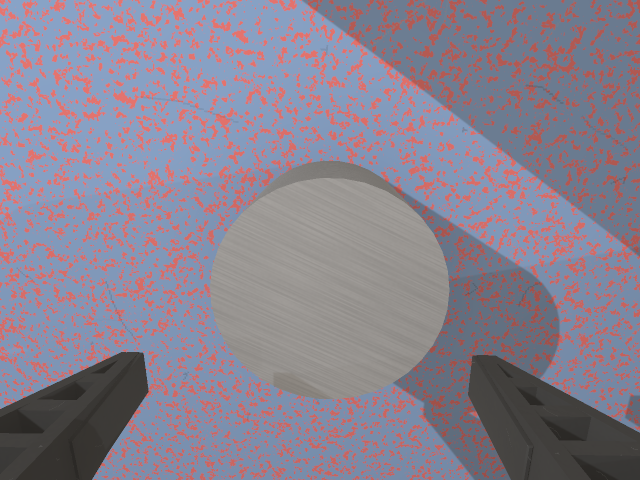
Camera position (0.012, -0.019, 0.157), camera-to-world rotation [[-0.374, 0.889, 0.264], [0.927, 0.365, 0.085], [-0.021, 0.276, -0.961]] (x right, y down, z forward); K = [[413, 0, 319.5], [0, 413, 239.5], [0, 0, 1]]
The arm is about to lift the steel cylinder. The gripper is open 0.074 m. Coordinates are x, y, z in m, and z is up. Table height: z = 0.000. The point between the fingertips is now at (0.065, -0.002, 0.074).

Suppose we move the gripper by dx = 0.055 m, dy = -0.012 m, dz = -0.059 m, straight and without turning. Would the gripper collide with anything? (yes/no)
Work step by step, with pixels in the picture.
Path of the gripper's tip: (306, 373) to (236, 387)
Height above the table: 0.074 m to 0.016 m
After 0.036 m, a finger hits the steel cylinder at (391, 369).
Answer: yes

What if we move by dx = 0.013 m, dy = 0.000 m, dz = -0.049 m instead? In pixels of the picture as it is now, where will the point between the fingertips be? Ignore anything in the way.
(300, 321)

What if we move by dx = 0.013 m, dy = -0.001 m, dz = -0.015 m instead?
(290, 378)
